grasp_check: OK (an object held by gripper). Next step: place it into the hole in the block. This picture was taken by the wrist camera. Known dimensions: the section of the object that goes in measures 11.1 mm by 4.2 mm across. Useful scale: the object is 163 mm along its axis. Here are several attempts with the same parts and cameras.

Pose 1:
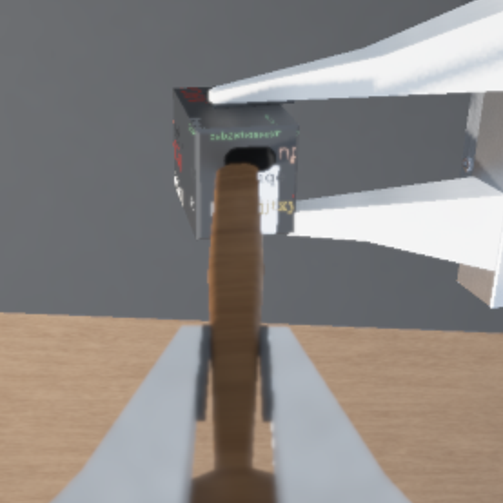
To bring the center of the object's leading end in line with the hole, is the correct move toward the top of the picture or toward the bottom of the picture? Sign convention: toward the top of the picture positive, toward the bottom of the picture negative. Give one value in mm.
1.5
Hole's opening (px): x=250, y=159

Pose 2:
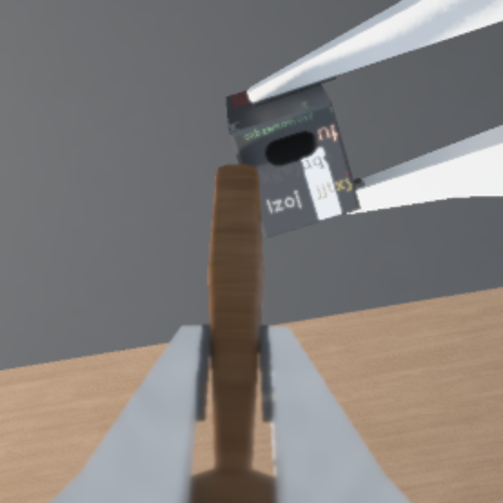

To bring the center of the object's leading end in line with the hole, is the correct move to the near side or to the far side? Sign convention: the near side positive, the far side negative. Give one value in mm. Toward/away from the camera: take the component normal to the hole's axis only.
1.7
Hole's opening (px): x=291, y=148
